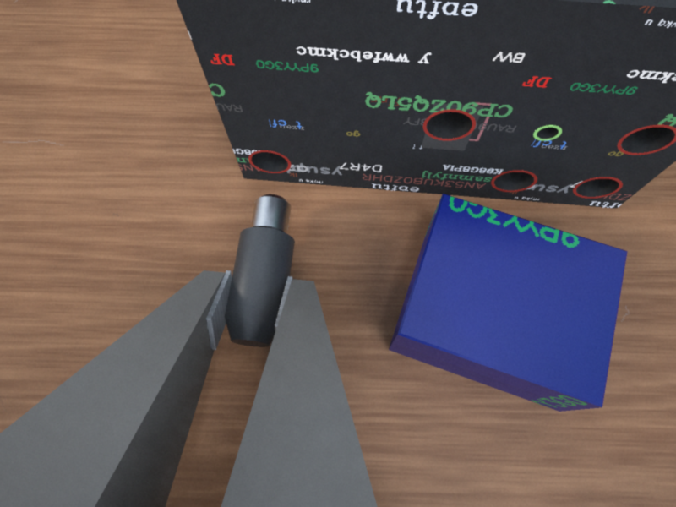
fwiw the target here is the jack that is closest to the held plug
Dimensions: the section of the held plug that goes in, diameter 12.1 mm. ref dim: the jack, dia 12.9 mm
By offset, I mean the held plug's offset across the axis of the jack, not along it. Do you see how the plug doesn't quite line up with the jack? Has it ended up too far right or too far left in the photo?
It's ended up too far right.
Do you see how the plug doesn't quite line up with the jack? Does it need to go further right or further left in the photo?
It needs to go further left.
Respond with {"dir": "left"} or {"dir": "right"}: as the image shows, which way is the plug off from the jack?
{"dir": "right"}
